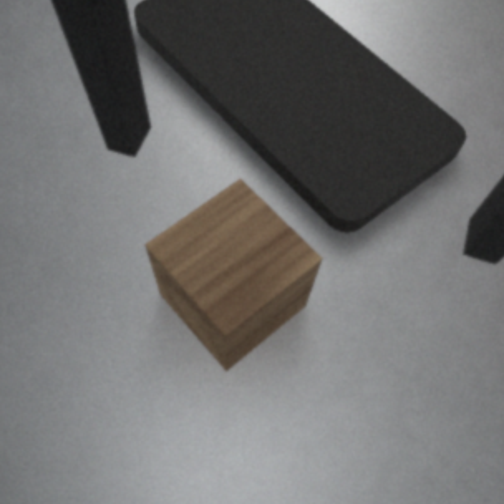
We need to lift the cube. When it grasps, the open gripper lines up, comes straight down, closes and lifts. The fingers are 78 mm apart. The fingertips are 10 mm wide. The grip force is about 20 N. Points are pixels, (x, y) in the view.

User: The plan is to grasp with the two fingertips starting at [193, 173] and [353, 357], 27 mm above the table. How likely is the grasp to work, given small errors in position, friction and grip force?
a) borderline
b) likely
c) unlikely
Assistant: b
